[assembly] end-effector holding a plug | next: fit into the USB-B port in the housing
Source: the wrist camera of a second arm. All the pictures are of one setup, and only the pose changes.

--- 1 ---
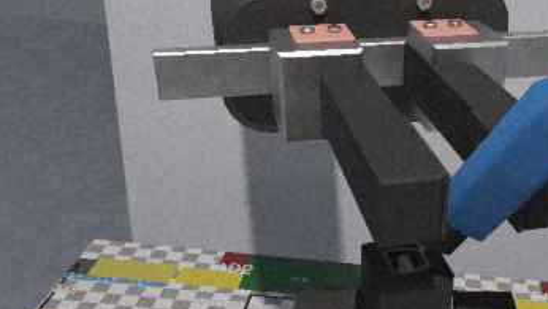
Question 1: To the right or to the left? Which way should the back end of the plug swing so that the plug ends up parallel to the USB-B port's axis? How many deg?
Left, 25°

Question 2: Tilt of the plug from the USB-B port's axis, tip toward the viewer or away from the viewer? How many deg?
Away, 24°

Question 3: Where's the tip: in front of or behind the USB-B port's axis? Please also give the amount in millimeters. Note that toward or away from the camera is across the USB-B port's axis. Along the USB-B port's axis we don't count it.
In front, 2.7 mm

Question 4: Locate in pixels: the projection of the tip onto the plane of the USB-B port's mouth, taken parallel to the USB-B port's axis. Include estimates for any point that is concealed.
[436, 267]

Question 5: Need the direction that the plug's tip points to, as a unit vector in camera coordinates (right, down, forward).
[-0.41, 0.50, 0.76]

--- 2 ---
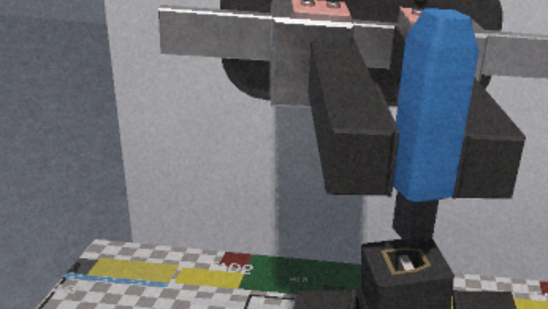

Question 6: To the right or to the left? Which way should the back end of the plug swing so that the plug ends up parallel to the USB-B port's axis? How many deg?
Left, 5°

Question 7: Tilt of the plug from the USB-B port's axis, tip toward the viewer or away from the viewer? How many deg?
Toward, 1°

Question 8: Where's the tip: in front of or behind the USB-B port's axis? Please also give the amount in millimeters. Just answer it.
Behind, 1.9 mm

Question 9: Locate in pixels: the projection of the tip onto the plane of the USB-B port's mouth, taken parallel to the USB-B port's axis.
[412, 255]

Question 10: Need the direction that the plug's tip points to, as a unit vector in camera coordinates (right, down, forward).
[-0.11, 0.87, 0.49]

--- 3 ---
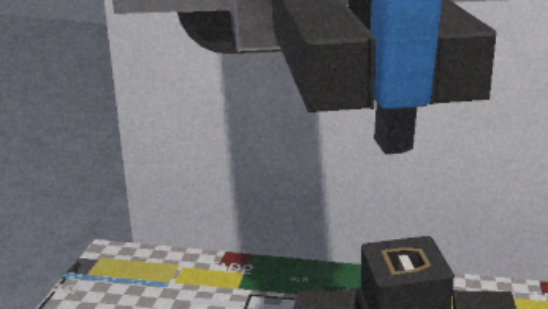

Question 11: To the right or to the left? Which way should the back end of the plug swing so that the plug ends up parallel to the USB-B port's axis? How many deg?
Left, 3°

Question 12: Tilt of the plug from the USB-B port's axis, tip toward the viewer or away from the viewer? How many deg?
Away, 3°

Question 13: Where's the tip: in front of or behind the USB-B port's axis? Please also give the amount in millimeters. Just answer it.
Behind, 10.8 mm

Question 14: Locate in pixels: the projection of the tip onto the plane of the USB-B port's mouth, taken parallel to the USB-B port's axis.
[391, 235]

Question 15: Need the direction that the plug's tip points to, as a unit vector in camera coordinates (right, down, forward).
[-0.07, 0.83, 0.55]

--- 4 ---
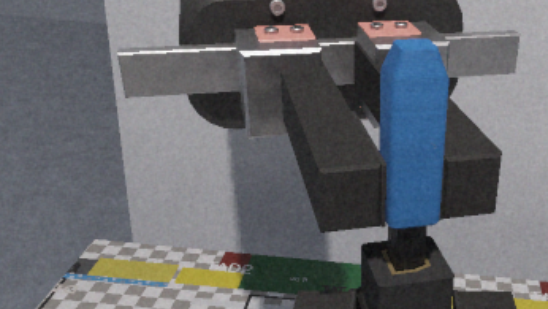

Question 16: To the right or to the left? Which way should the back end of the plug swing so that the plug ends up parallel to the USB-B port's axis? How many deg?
0°

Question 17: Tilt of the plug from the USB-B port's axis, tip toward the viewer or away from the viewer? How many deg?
0°

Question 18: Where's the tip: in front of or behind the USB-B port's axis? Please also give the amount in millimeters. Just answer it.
0.0 mm

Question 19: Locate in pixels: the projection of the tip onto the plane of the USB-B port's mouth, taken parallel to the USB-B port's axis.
[406, 259]

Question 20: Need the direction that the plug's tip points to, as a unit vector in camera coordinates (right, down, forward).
[-0.02, 0.86, 0.50]

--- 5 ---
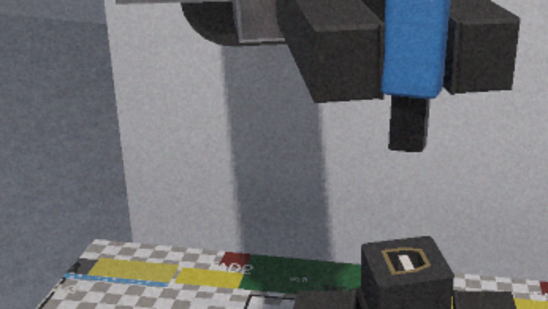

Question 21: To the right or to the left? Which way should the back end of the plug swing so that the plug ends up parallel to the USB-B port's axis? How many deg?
Left, 2°

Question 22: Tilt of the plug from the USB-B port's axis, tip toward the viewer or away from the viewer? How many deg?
Toward, 9°

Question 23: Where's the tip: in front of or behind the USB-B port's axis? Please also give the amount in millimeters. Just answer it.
Behind, 2.0 mm

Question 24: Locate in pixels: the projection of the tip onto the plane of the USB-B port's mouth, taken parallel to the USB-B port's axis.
[403, 255]

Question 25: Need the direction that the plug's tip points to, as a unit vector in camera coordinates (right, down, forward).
[-0.06, 0.93, 0.36]

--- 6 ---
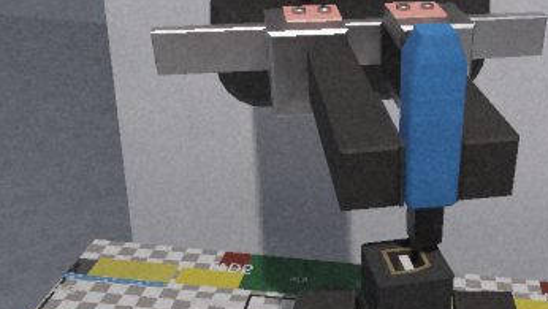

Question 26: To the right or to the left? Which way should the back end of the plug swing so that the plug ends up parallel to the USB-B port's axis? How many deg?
0°

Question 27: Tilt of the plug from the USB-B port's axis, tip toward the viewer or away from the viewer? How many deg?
Away, 2°

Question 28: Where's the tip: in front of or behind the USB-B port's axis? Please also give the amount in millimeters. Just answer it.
Behind, 6.3 mm

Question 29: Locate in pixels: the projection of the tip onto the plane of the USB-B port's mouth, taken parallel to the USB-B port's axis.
[423, 246]

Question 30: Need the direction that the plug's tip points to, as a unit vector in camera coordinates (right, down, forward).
[-0.02, 0.85, 0.53]

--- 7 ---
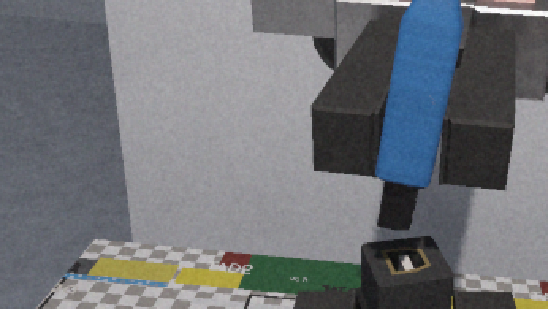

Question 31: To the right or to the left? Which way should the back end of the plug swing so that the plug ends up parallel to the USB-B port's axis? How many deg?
Left, 8°

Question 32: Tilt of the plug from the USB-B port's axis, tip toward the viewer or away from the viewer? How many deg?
Toward, 3°

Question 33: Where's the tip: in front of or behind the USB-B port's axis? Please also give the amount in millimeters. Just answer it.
In front, 0.9 mm

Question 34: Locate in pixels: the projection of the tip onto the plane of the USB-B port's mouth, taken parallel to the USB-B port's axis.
[394, 261]

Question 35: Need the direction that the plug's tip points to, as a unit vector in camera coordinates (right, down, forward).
[-0.16, 0.87, 0.46]

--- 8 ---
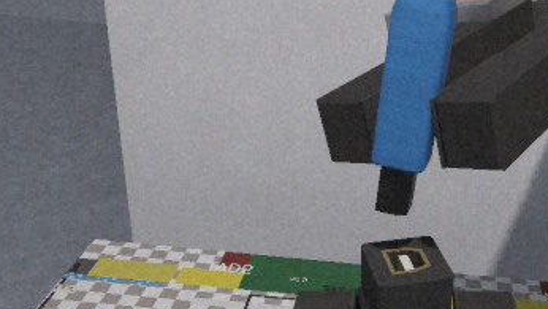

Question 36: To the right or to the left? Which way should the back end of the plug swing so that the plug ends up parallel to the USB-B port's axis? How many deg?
Left, 7°

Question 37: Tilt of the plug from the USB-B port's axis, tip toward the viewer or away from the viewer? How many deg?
Toward, 2°

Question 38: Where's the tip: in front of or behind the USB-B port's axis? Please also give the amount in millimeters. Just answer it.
Behind, 3.1 mm

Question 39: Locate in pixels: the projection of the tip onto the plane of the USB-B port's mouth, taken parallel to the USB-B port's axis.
[392, 252]

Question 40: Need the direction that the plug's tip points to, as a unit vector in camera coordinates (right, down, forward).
[-0.14, 0.87, 0.48]
